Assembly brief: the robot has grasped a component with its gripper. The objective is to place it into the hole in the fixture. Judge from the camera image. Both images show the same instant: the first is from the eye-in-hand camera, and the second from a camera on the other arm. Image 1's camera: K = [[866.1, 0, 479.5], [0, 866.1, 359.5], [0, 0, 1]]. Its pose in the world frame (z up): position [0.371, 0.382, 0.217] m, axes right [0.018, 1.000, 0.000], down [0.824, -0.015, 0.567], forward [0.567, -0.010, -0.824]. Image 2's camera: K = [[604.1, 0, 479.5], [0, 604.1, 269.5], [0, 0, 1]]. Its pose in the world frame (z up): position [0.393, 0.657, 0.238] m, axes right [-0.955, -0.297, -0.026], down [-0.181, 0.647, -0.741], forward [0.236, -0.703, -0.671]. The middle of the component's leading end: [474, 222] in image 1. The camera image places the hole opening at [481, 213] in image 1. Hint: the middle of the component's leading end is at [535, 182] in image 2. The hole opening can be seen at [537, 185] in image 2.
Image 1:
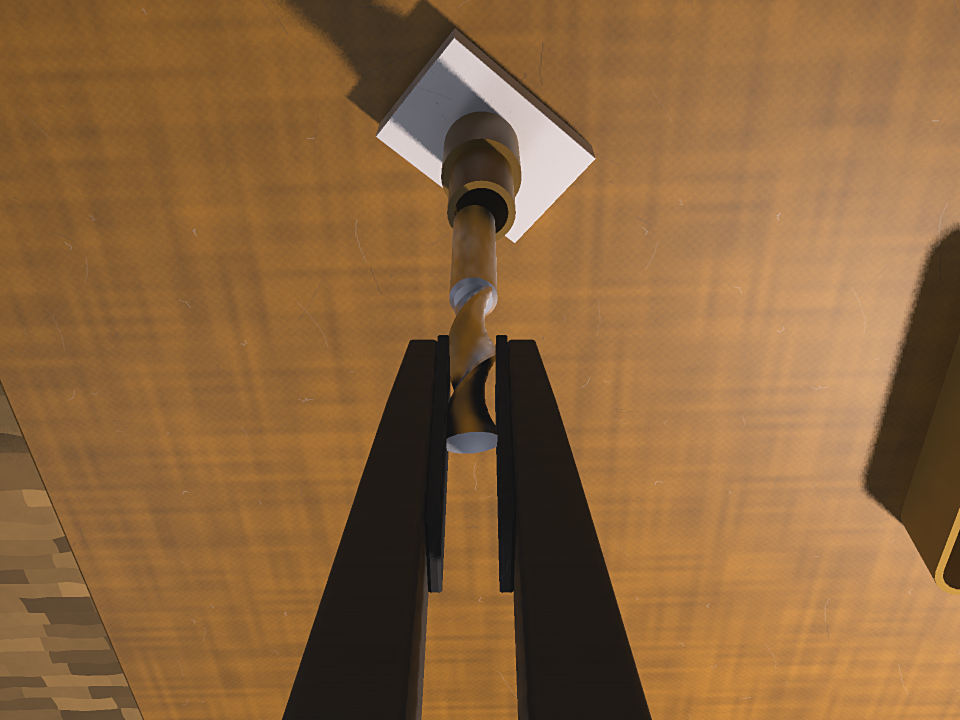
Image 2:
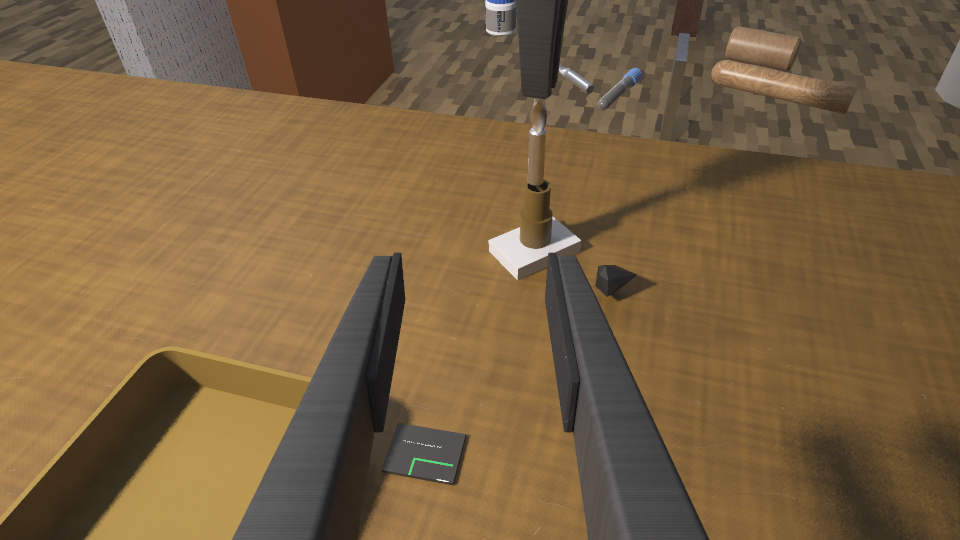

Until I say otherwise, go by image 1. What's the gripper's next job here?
Shift the component 1.5 mm to the right and 1.7 mm toward the viewer. Then guide it straight in.
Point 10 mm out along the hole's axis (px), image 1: [481, 233]
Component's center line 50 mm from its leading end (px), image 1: [472, 353]
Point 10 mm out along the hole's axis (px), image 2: [538, 170]
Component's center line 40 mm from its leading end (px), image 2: [538, 116]
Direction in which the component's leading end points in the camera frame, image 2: [0.03, 0.74, 0.67]
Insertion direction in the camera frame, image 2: [0.03, 0.74, 0.67]
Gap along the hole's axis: 1.1 mm
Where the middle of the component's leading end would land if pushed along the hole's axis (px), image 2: [535, 183]
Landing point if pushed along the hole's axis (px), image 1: [474, 220]
